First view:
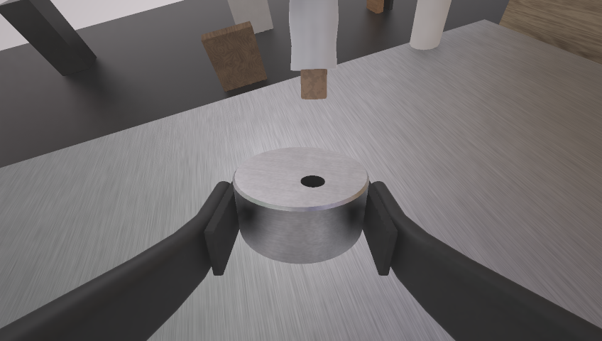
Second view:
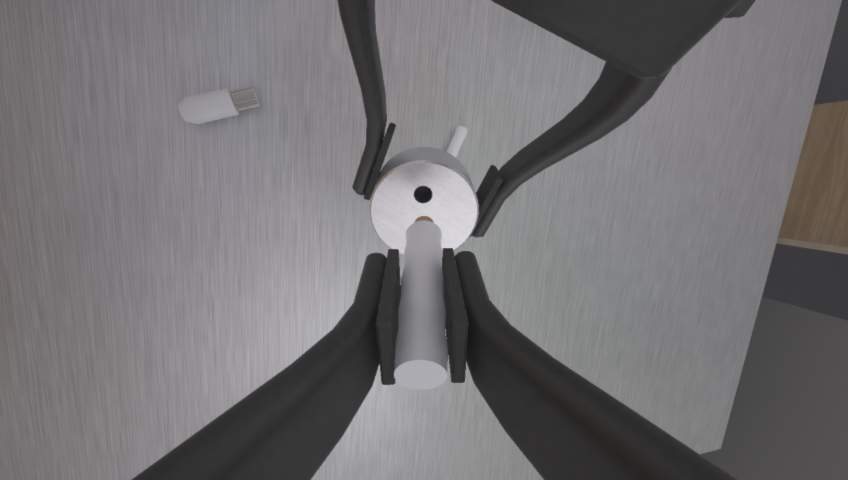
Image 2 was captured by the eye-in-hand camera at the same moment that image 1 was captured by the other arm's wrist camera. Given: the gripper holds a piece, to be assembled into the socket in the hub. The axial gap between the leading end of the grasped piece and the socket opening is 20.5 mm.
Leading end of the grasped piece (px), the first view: (313, 98)
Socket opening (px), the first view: (312, 181)
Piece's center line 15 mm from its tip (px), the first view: (313, 17)
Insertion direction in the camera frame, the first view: [0.00, 0.90, 0.44]
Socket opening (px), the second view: (423, 194)
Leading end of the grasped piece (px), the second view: (424, 223)
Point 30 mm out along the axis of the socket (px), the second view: (423, 242)
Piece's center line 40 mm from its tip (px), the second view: (421, 346)
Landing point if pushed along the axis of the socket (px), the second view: (423, 194)
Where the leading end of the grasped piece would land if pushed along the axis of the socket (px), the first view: (312, 181)
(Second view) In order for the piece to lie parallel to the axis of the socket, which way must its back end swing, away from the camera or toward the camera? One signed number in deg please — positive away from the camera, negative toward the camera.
-5
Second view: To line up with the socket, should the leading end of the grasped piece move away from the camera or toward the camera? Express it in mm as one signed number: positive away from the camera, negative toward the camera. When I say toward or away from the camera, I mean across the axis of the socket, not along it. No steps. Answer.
0.1
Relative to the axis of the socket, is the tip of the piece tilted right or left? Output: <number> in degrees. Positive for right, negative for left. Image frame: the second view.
1
